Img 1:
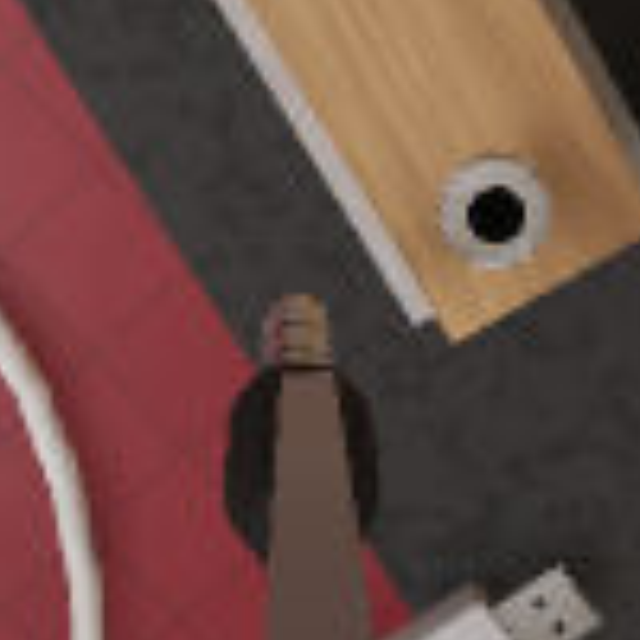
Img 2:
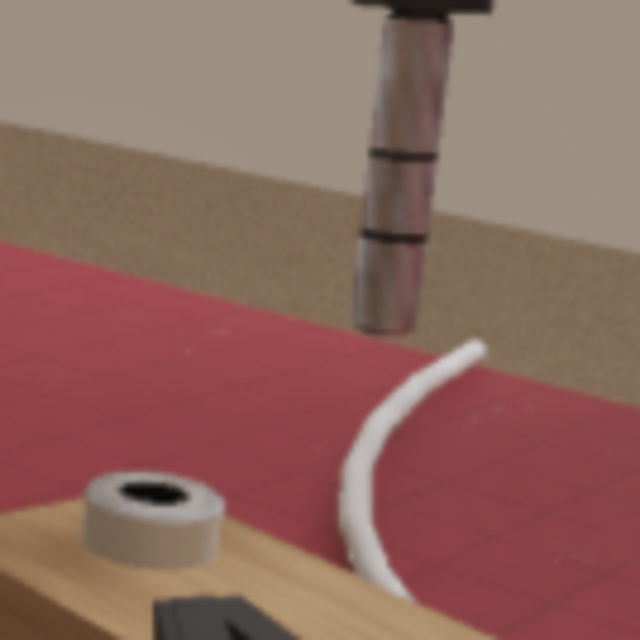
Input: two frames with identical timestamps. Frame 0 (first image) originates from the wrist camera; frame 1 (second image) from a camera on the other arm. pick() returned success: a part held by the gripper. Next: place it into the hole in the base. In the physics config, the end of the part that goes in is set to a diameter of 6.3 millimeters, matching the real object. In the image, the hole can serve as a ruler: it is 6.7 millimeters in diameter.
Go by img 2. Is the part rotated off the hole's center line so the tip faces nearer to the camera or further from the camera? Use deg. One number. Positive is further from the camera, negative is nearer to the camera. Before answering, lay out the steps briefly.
If it were straight, the part would be seen about 77° from end-on
It's seen about 79° from end-on
Its rear end leans 79 - 77 = 2° further from the camera, so its tip points nearer to the camera
=> -2
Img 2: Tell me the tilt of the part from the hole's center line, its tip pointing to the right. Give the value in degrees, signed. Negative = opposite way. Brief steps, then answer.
Tip at (382, 332)
20 mm back along its center line: (407, 120)
If it were straight, that would be at (412, 122)
The difference has a component of 4.6 px to the left
At about 11.02 px/mm, that's 4.6 / 11.02 = 0.4 mm
Its rear end leans asin(0.4 / 20) = 1° that way, so its tip points to the right
=> 1
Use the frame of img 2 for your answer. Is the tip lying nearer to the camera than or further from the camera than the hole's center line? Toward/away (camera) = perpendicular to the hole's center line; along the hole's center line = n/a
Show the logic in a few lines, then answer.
Img 2: tip at (382, 332), hole at (154, 493)
Img 1: tip at (297, 320), hole at (496, 215)
Let g be the gap along the axis, d the offset away from img 2's camera, and s the offset to the right in img 2
s ≈ 19.0 mm
In img 2 it looks 17.6 mm out along the axis: 0.95 g + 0.33 d - 0.02 s = 17.6
In img 1 it looks -23.5 mm across the axis (right is positive): -0.7 d - 0.71 s = -23.5
Solving: g = 14.0 mm, d = 14.3 mm
=> Further
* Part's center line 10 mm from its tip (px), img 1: (297, 353)
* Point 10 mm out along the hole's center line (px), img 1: (507, 236)
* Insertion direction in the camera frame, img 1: [-0.05, -0.35, 0.93]
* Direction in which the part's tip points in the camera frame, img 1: [-0.06, -0.39, 0.92]
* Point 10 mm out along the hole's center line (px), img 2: (165, 388)
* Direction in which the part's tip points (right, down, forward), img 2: [-0.07, 0.96, 0.26]
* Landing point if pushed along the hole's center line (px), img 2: (361, 472)
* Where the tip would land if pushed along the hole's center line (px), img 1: (297, 285)
